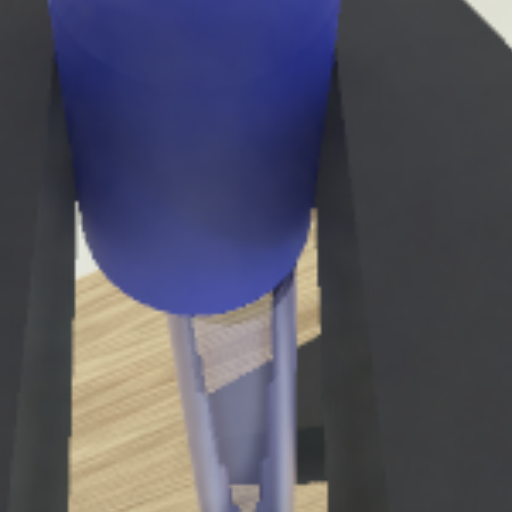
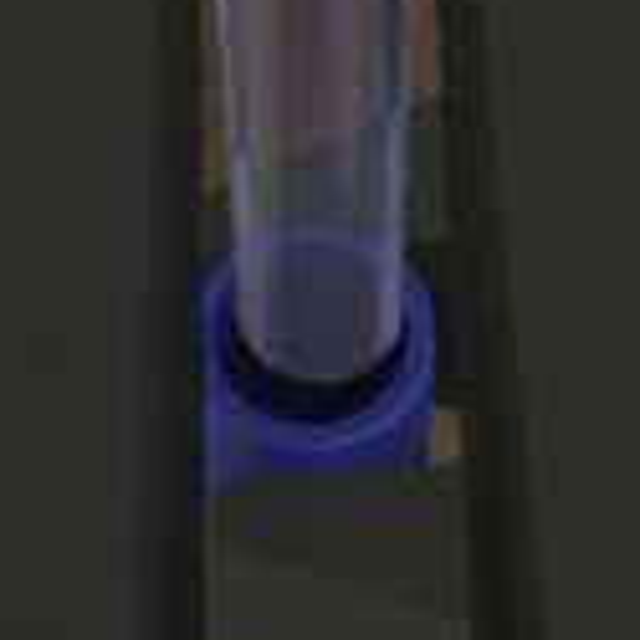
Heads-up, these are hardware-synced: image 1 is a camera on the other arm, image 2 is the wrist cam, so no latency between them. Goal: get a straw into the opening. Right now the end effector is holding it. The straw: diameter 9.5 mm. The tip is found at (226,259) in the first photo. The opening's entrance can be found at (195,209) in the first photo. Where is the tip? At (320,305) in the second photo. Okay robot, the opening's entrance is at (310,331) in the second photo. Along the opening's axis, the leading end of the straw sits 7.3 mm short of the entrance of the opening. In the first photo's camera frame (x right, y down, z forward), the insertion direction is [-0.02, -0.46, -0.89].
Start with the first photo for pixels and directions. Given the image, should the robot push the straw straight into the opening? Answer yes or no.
No. Tilt the straw's back end 2° to the left, pivoting on its tip. Move the straw 2 mm to the left. Then slide it straight in.
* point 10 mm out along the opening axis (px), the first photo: (196,268)
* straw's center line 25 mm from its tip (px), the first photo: (236,378)
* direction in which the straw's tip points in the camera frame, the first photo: [-0.06, -0.46, -0.89]
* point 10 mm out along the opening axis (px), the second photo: (307,250)
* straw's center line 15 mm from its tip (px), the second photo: (317,183)
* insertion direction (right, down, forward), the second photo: [0.03, 0.66, 0.75]
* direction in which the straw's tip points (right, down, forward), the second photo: [0.03, 0.63, 0.78]
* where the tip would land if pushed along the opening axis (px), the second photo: (322,362)
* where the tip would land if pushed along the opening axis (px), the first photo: (228,216)
